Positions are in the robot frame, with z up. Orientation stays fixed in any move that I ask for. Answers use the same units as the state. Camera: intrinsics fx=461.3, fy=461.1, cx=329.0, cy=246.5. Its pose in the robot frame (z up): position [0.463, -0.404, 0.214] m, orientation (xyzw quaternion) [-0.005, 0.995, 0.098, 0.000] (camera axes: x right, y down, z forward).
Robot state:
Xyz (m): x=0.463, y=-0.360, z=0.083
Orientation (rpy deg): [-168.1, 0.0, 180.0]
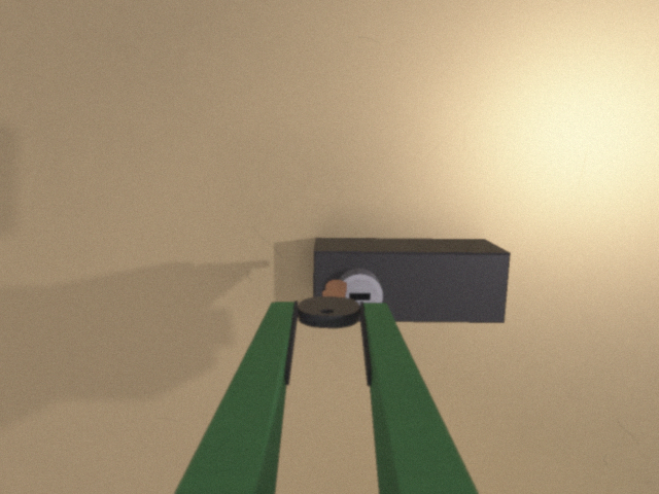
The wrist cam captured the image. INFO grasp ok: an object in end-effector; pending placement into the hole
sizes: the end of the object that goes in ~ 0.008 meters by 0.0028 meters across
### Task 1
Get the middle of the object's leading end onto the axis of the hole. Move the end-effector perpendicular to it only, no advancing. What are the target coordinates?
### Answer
x=0.454, y=-0.352, z=0.083
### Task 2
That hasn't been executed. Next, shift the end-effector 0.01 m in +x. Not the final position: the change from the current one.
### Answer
x=0.010, y=0.000, z=0.000
